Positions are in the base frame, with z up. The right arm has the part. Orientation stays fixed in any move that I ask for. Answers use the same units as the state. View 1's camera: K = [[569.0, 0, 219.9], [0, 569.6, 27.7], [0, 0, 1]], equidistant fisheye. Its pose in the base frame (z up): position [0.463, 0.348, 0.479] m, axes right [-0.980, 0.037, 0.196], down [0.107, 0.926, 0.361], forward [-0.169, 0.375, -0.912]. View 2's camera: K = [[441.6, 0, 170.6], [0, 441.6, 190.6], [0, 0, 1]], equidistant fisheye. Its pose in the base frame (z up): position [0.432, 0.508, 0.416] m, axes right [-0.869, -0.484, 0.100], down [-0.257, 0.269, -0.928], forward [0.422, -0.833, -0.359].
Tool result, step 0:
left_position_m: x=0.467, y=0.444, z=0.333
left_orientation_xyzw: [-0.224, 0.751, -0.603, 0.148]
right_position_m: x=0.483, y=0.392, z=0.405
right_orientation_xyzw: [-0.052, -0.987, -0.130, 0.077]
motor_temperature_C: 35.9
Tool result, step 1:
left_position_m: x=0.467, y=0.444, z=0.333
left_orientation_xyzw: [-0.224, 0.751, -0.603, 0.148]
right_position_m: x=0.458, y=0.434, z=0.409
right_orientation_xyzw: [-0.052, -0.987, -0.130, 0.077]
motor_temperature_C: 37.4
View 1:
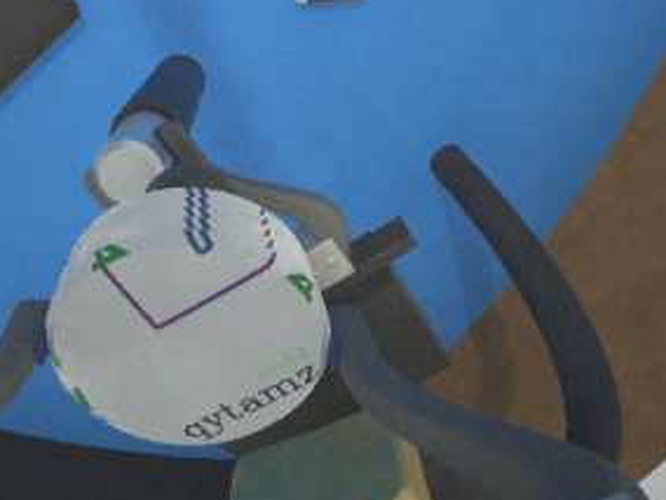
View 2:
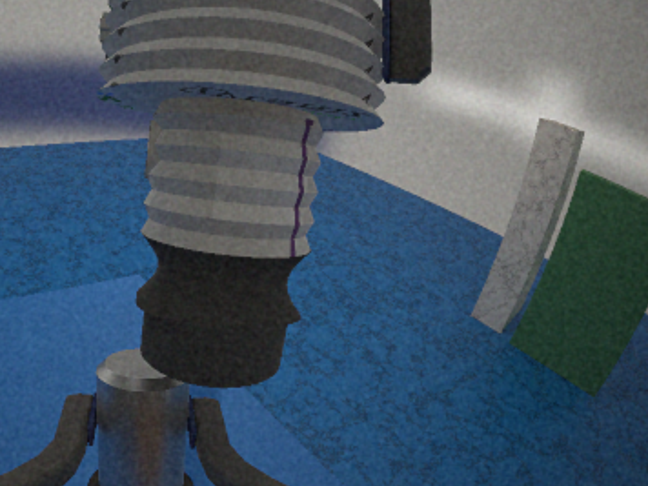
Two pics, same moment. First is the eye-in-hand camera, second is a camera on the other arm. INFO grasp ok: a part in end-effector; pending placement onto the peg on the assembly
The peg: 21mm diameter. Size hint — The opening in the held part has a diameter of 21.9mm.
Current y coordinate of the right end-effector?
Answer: 0.434
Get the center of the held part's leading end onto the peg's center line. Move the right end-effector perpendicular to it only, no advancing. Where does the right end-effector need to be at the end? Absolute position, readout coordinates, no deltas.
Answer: x=0.476, y=0.428, z=0.403
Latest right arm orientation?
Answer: [-0.052, -0.987, -0.130, 0.077]
